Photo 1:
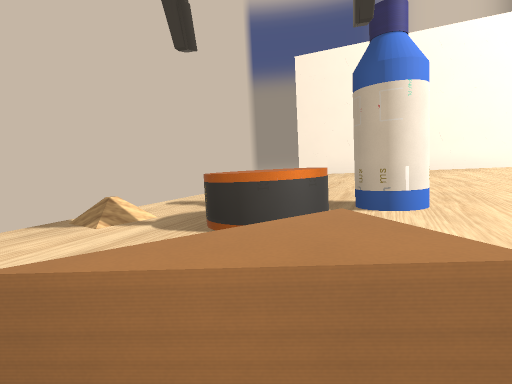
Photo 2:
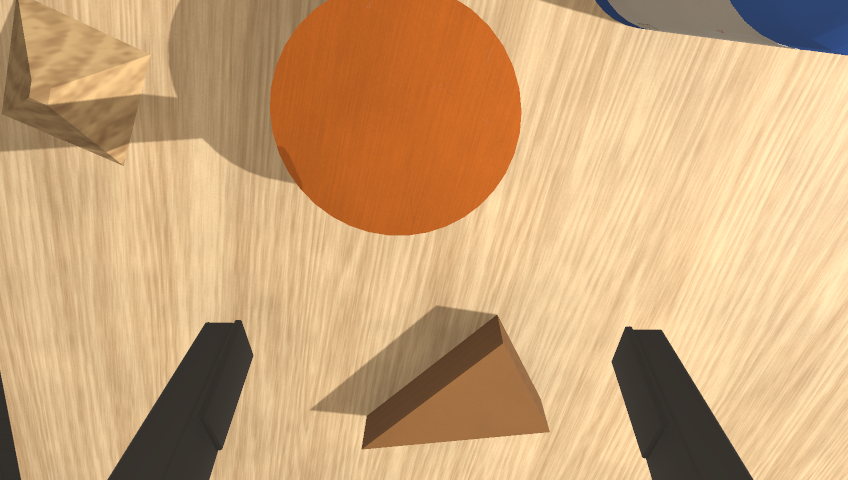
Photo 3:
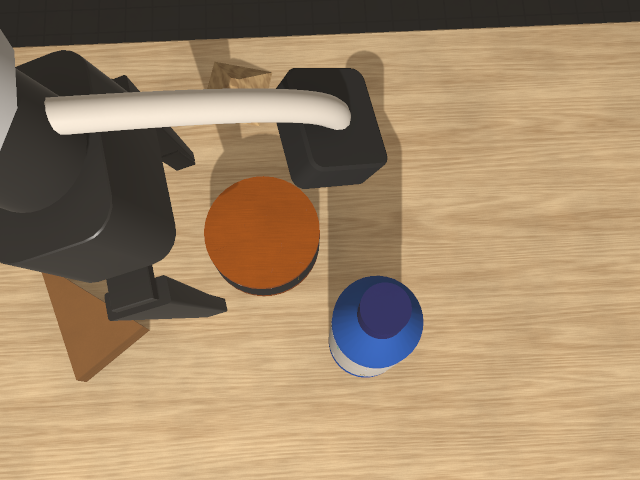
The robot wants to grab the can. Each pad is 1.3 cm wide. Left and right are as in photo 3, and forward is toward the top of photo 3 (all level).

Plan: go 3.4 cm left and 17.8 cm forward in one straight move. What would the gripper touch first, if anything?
Nothing
